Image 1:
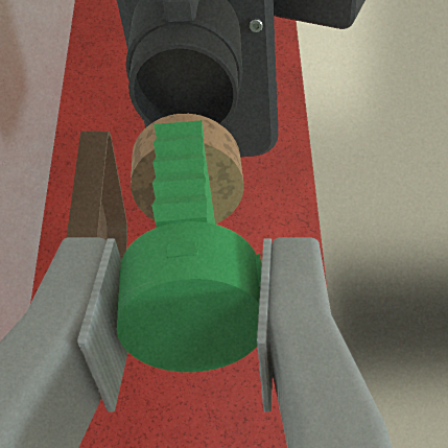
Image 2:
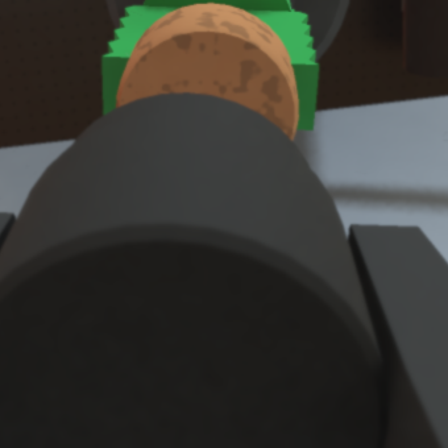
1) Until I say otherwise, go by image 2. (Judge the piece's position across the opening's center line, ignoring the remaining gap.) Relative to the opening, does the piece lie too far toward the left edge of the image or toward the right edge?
It lies too far toward the right edge.
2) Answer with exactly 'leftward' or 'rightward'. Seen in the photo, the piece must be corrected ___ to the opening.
leftward
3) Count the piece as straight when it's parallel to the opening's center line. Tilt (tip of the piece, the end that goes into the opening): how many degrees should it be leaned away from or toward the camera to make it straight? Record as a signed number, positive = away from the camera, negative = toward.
-3°
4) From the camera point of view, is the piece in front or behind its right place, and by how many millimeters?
In front, 1.7 mm
